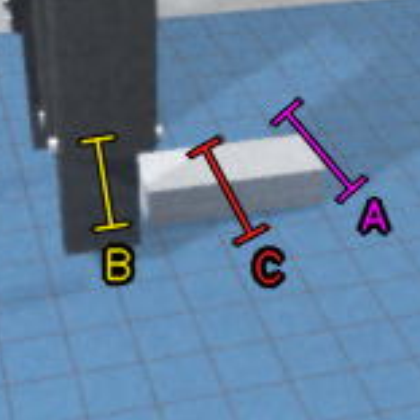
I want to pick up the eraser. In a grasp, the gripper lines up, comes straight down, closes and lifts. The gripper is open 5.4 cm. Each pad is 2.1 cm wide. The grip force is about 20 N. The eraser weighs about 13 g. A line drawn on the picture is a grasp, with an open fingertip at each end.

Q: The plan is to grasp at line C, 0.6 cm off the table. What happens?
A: It's held firmly, and lifts cleanly.
